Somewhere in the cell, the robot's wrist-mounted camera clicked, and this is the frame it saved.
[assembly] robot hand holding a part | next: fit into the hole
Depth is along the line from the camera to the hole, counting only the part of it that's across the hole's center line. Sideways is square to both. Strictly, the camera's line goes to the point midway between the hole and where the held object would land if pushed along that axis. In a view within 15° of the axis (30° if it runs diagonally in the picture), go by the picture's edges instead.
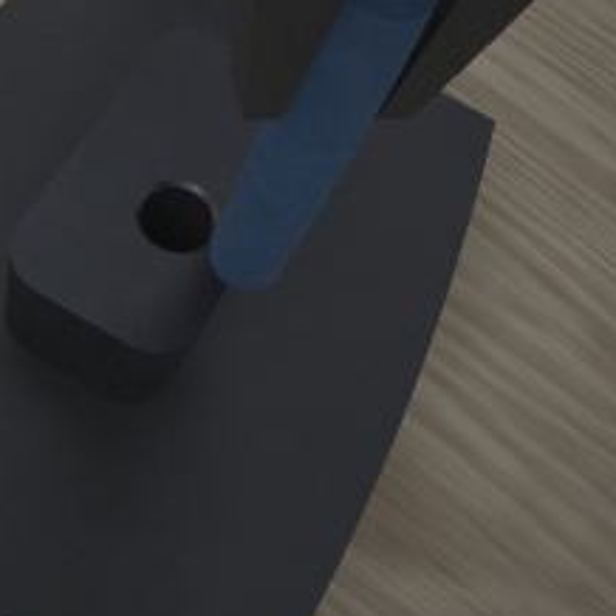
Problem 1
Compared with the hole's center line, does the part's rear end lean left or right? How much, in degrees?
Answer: Left, 1°
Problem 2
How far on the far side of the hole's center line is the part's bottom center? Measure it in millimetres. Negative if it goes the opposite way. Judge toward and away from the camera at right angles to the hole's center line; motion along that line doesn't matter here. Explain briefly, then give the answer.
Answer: Bottom at (246, 255), hole at (178, 215)
Gap along the axis ≈ 2.3 mm
Pushed straight in, it lands at (243, 260)
Its miss has a component of 12.2 px closer to the camera
Scale that way ≈ 3.81 px/mm
Offset = 12.2 / 3.81 = 3.2 mm
=> -3.2
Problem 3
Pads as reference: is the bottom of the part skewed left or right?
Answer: Right
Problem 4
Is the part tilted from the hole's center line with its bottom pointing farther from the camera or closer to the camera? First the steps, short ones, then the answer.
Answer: If it were straight, the part would be seen about 33° from end-on
It's seen about 28° from end-on
Its rear end leans 33 - 28 = 5° closer to the camera, so its bottom points farther from the camera
=> Farther
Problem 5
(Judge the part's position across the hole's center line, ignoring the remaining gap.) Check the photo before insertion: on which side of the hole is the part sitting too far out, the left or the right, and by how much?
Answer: The right, 17.6 mm
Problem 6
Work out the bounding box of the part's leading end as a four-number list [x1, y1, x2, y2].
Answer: [209, 221, 282, 290]
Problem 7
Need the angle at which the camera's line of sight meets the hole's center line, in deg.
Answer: 33°
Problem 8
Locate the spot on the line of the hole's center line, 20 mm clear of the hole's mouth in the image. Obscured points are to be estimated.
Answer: (197, 165)
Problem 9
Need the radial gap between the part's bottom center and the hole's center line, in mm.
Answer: 17.9 mm
